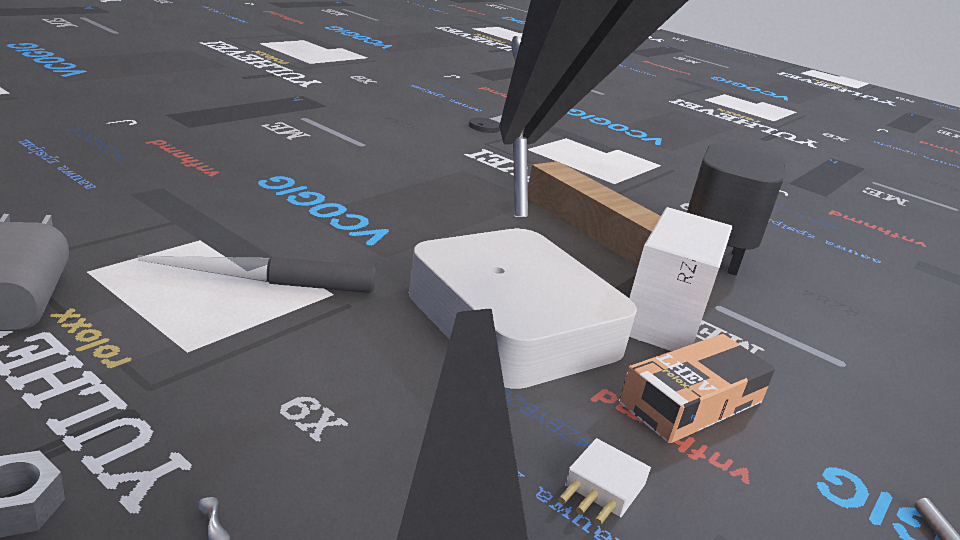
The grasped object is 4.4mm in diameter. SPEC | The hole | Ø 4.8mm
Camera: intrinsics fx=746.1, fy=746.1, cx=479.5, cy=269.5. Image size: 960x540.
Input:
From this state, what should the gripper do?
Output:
Swing the grasped object's rear end 11° right and 17° toward the camera, pivoting on its leading end. Move the grasped object 0.43 cm left and 0.79 cm away from the camera. Then slide it straight in.
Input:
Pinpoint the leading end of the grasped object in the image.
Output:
(521, 216)
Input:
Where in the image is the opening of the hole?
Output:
(497, 270)
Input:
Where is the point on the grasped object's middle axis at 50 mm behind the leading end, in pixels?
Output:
(518, 54)
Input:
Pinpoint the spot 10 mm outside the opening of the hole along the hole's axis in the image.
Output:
(502, 244)
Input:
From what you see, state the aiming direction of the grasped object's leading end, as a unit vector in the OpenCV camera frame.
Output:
[0.03, 0.98, 0.18]
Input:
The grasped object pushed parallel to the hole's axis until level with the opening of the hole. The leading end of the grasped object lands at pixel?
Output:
(508, 283)
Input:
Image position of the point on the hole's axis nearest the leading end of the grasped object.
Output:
(509, 204)
